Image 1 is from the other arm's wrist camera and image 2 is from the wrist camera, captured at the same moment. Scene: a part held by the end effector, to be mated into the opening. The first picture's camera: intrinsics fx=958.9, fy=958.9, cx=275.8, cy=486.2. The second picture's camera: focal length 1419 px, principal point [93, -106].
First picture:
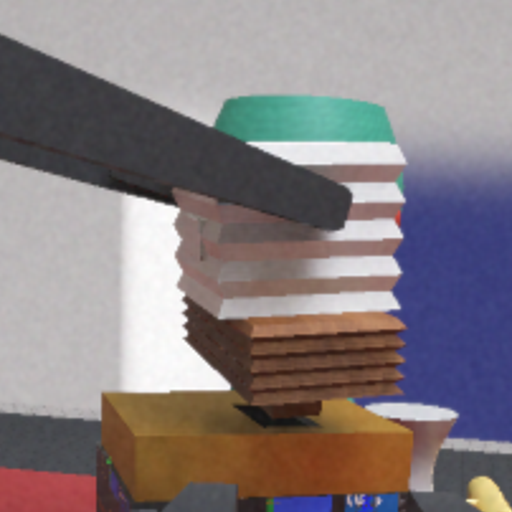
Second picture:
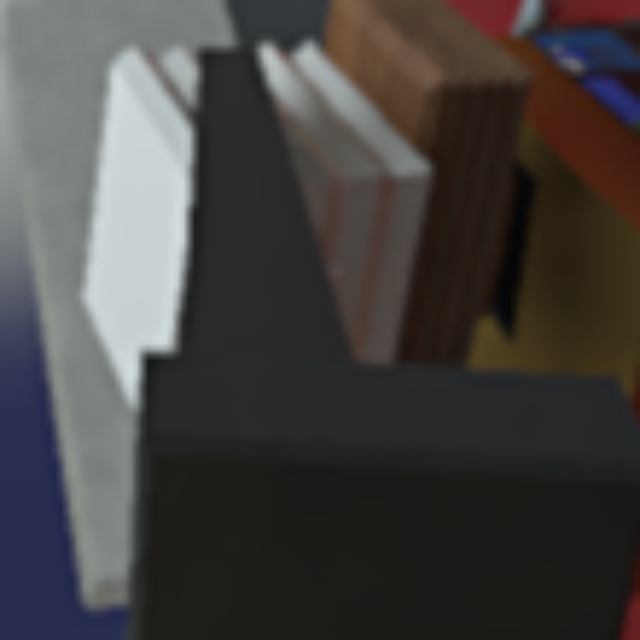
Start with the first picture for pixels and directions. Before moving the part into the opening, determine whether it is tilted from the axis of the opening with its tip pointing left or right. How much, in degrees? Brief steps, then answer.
Tip at [279, 402]
30 mm back along its center line: [279, 248]
If it were straight, that would be at [286, 247]
The difference has a component of 7.0 px left
At about 5.27 px/mm, that's 7.0 / 5.27 = 1.3 mm
Its rear end leans asin(1.3 / 30) = 2° that way, so its tip points right
So: right, 2 deg
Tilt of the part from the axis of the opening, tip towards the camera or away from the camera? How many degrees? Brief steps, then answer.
If it were straight, the part would be seen about 80° from end-on
It's seen about 75° from end-on
Its rear end leans 80 - 75 = 5° towards the camera, so its tip points away from the camera
So: away, 5 deg
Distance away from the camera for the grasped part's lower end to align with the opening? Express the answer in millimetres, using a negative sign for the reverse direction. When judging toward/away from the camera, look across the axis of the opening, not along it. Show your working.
The first picture: tip at [279, 402], opening at [274, 415]
The second picture: tip at [484, 226], opening at [503, 239]
Let g be the gap along the axis, d the offset away from the first picture's camera, and s the offset to the right in the first picture
s ≈ 0.8 mm
In the first picture it looks 2.5 mm out along the axis: 0.98 g + 0.18 d = 2.5
In the second picture it looks -1.9 mm across the axis (down is positive): 0.6 d - 0.8 s = -1.9
Solving: g = 2.9 mm, d = -2.1 mm
So: 2.1
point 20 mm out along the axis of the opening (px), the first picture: [279, 314]
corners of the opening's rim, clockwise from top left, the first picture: [236, 405], [281, 404], [317, 425], [267, 426]
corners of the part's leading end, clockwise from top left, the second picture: [481, 136], [519, 172], [486, 317], [451, 276]
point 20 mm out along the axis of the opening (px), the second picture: [360, 253]
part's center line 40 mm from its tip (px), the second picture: [199, 245]
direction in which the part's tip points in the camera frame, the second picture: [0.96, 0.01, 0.29]
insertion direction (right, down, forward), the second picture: [0.98, -0.04, 0.20]
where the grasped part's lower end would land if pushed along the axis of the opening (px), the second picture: [504, 224]
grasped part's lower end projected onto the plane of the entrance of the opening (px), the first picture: [278, 417]
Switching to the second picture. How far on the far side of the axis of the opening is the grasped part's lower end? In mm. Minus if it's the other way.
-1.1
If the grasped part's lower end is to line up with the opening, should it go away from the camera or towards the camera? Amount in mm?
away, 1.1 mm
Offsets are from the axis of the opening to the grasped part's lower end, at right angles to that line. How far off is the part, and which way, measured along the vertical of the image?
1.9 mm toward the top
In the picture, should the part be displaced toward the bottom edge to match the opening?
Yes
